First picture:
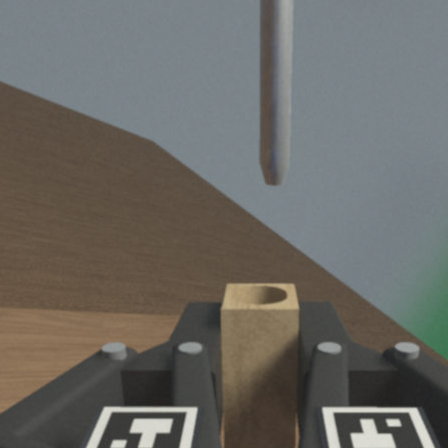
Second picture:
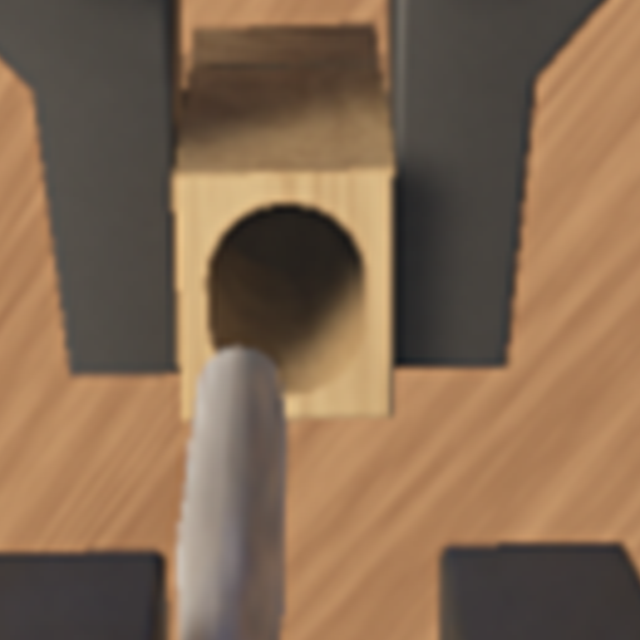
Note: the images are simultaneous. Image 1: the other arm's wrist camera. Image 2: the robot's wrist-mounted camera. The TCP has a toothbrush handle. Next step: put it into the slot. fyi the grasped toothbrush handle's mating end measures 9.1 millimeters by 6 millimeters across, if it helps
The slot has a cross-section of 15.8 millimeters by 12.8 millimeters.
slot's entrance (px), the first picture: (259, 294)
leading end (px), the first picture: (273, 183)
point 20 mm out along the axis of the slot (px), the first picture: (259, 207)
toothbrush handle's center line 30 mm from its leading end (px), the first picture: (276, 25)
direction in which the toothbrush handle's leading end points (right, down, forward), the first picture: [0.00, 0.90, 0.43]
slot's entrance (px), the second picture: (286, 300)
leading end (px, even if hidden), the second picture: (243, 396)
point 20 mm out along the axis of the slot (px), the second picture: (286, 381)
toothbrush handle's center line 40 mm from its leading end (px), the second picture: (231, 575)
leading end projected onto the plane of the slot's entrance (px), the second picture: (247, 292)
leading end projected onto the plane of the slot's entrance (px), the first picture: (272, 295)

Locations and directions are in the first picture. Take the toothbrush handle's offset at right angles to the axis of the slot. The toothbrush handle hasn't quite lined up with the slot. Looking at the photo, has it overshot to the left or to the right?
It has overshot to the right.

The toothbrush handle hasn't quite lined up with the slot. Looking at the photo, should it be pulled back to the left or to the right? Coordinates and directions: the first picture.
It should be pulled back to the left.

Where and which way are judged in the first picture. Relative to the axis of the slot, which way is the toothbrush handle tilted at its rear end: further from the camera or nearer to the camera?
nearer

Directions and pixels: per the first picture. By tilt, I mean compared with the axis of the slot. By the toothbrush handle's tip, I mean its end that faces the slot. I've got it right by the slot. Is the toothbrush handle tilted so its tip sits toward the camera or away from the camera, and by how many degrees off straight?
Tip away from the camera, 4°

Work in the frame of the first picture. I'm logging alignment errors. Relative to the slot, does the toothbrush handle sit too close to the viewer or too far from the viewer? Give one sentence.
It sits too close to the viewer.

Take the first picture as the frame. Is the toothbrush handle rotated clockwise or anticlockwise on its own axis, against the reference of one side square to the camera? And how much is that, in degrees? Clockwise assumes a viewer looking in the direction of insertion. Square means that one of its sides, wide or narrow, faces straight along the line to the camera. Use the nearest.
anticlockwise, 7°

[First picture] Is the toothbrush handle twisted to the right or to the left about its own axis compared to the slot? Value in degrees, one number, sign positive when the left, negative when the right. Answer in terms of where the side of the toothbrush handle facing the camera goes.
-6

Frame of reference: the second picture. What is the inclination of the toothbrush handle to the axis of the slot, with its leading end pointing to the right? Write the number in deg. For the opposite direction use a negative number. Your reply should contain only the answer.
0

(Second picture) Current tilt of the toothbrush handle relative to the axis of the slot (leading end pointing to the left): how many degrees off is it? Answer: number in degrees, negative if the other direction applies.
0

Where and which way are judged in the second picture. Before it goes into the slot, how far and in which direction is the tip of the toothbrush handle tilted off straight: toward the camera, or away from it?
4° away from the camera
